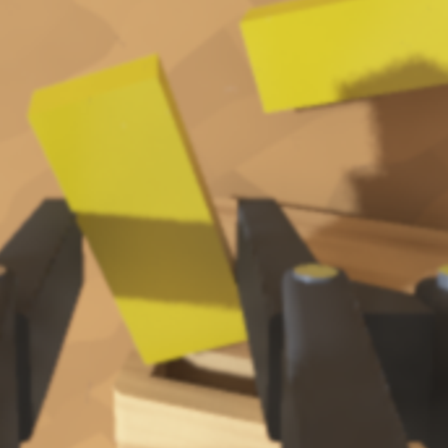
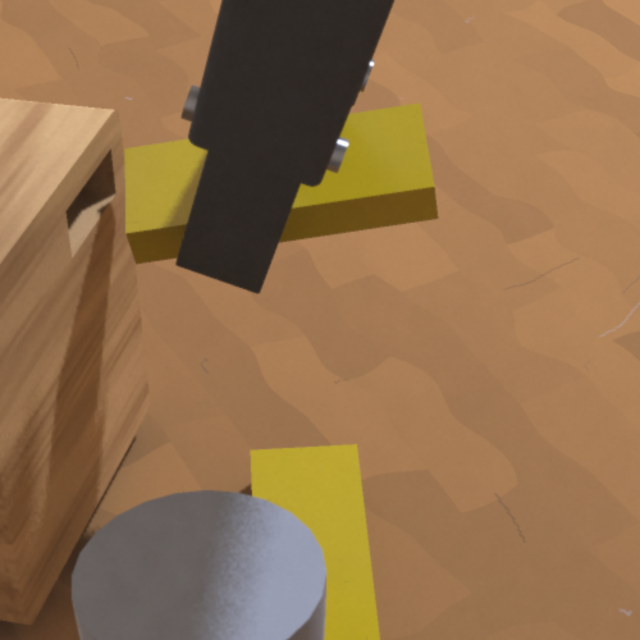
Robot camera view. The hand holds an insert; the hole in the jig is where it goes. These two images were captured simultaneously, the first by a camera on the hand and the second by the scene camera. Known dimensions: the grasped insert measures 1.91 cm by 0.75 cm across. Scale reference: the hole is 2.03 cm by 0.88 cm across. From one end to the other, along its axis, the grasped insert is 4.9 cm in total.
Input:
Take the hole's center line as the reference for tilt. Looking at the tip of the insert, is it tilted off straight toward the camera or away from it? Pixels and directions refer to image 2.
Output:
Toward

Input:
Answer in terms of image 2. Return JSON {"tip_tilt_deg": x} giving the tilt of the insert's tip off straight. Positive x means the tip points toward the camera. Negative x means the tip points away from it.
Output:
{"tip_tilt_deg": 10}

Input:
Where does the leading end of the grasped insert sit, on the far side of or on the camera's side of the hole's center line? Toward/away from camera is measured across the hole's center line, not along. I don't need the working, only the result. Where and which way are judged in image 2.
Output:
Far side

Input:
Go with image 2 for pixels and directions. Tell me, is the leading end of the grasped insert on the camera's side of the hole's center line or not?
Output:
No

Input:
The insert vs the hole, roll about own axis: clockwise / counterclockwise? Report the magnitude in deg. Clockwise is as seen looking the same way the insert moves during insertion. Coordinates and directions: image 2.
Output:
16 deg counterclockwise

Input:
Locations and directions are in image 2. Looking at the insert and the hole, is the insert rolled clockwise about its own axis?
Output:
No

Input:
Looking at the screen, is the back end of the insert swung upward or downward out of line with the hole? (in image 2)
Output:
upward

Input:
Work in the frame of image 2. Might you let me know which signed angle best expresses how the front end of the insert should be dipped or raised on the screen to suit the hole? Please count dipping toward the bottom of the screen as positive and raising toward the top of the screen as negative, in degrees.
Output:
-15°
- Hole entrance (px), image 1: (214, 371)
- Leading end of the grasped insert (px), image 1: (199, 336)
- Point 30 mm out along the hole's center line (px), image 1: (218, 220)
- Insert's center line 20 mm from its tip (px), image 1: (161, 244)
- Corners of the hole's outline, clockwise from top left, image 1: (164, 343), (279, 365), (268, 400), (149, 376)
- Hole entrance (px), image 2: (91, 202)
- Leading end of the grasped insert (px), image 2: (130, 205)
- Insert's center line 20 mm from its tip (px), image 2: (250, 187)
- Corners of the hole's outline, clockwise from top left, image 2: (110, 148), (116, 193), (72, 258), (65, 211)
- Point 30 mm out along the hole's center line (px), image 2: (269, 222)
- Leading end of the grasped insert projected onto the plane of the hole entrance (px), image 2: (100, 202)
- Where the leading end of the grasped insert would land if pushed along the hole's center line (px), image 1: (199, 360)

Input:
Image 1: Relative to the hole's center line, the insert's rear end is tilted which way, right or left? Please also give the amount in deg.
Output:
18 deg left

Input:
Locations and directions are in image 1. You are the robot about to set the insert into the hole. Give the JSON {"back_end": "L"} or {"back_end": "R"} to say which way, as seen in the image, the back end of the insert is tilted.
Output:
{"back_end": "L"}

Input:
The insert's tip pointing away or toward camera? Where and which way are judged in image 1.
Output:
away

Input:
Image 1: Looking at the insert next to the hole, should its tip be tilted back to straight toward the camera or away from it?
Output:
Its tip should be tilted back toward the camera.

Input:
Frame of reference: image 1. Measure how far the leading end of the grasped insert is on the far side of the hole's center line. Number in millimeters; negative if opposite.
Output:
3

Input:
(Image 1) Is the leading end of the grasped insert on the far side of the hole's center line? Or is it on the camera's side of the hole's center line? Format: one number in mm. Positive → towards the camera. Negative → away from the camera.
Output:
-3
